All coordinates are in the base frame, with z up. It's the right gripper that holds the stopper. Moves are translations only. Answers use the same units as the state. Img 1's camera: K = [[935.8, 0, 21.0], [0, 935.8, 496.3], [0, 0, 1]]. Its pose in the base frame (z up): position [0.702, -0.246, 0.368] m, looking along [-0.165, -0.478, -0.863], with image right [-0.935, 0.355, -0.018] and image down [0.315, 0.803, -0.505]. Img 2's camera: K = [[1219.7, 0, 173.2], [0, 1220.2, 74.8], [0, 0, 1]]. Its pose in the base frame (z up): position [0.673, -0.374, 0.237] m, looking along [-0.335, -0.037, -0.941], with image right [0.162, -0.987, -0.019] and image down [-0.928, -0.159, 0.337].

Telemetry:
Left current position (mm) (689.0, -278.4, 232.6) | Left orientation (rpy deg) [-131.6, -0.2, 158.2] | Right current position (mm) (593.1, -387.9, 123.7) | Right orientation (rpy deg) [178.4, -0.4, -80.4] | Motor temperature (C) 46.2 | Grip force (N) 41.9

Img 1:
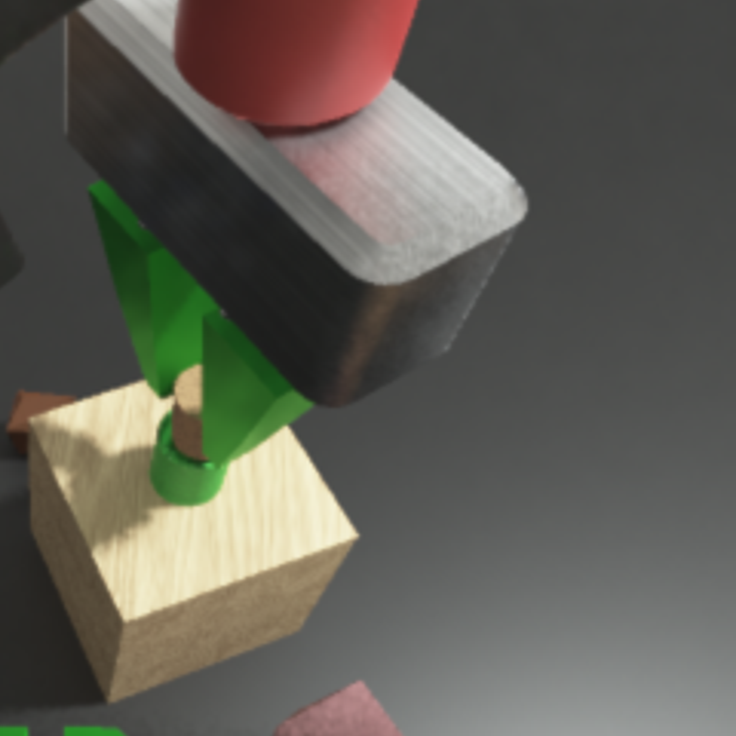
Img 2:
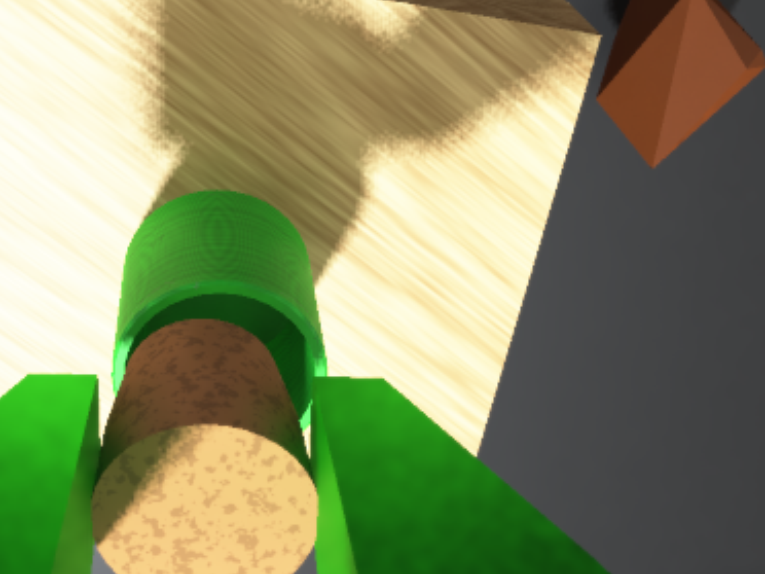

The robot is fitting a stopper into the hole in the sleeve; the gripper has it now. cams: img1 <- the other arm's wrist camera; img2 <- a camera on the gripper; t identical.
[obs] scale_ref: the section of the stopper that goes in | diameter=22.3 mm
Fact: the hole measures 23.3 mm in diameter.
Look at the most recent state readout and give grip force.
41.9 N
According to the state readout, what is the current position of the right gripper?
(593.1, -387.9, 123.7)
